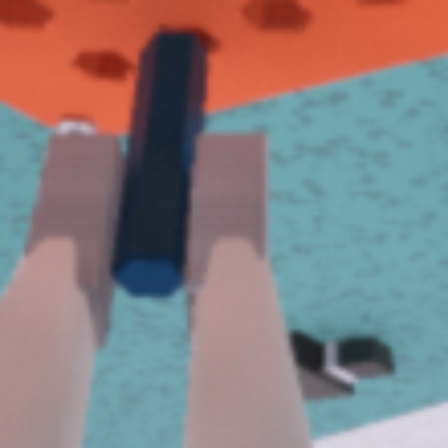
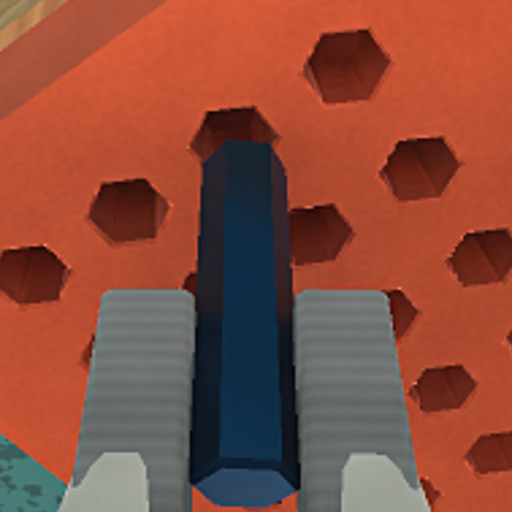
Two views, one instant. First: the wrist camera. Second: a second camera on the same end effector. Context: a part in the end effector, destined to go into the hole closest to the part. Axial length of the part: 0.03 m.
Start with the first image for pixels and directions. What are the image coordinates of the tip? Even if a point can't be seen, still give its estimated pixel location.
x=175, y=49
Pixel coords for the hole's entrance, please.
x=185, y=43
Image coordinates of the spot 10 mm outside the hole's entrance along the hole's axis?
x=173, y=120
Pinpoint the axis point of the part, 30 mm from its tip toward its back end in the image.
x=150, y=277
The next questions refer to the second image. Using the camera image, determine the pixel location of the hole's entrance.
x=234, y=143
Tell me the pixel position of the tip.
x=244, y=163
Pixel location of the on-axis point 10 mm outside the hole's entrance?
x=242, y=200
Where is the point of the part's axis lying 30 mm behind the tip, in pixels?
x=245, y=483
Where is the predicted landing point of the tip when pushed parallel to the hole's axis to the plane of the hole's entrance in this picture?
x=242, y=154
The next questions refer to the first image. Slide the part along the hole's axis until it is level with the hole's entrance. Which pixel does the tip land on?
x=177, y=37
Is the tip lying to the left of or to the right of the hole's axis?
left
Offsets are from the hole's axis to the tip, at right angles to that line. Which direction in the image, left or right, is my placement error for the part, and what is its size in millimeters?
Left, 1.1 mm
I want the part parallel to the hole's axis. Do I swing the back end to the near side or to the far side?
far side
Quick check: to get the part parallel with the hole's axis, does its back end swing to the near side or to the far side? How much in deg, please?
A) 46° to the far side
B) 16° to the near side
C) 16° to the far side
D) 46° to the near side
C
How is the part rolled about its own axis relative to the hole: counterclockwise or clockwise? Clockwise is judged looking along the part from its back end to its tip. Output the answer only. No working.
clockwise
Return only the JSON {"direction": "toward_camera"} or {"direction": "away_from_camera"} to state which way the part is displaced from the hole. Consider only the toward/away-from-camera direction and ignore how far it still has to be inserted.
{"direction": "toward_camera"}
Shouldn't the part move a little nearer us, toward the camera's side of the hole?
No
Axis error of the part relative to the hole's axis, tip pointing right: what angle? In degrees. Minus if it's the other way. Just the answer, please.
-2
